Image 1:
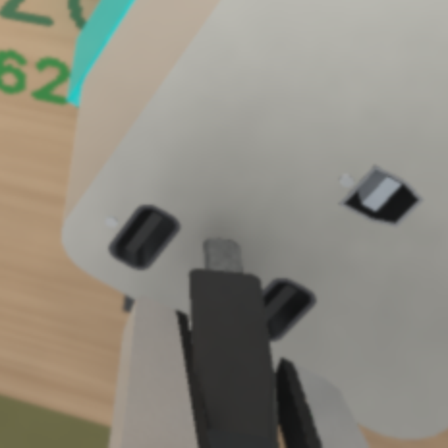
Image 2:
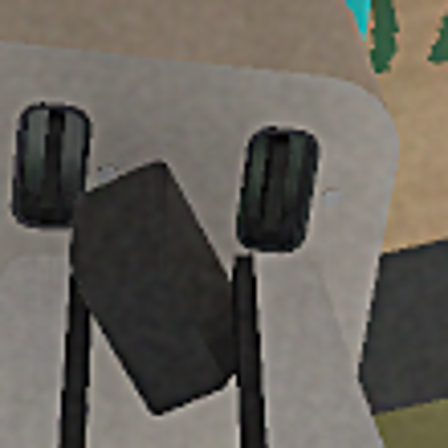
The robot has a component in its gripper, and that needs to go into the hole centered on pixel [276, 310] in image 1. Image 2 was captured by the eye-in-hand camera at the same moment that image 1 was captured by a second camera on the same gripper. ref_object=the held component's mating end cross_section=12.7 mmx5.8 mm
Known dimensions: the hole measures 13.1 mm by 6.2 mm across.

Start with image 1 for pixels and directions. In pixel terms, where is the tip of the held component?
(223, 268)
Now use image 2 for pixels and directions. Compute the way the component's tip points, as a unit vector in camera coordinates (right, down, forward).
[0.00, -0.37, 0.93]
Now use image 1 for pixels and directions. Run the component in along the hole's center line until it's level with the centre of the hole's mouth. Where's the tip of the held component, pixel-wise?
(222, 260)
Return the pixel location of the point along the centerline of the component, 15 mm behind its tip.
(233, 379)
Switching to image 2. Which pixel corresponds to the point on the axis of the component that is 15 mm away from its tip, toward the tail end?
(157, 290)
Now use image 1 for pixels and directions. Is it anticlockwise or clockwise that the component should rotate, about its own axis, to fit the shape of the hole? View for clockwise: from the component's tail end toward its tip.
clockwise
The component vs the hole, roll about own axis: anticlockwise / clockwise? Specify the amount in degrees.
33° anticlockwise
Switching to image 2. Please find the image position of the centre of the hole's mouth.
(50, 167)
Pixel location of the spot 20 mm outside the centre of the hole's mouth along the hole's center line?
(35, 260)
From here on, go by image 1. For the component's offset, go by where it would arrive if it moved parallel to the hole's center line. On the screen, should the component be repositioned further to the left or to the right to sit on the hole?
It should be repositioned further to the right.
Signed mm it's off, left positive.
7.4 mm
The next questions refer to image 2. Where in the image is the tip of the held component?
(158, 218)
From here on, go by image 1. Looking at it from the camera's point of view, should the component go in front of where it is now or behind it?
behind
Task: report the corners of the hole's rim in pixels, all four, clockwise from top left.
(280, 277), (316, 297), (272, 341), (238, 322)
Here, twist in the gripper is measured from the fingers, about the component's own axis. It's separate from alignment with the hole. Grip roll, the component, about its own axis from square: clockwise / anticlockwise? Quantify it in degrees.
27° anticlockwise
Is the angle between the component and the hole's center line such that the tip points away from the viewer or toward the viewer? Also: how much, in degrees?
0°
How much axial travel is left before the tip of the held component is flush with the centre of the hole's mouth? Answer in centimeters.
0.12 cm
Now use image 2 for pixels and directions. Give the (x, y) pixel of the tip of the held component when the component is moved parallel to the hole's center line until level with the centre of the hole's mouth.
(158, 212)
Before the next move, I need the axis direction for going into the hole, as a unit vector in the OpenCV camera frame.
[0.00, -0.37, 0.93]
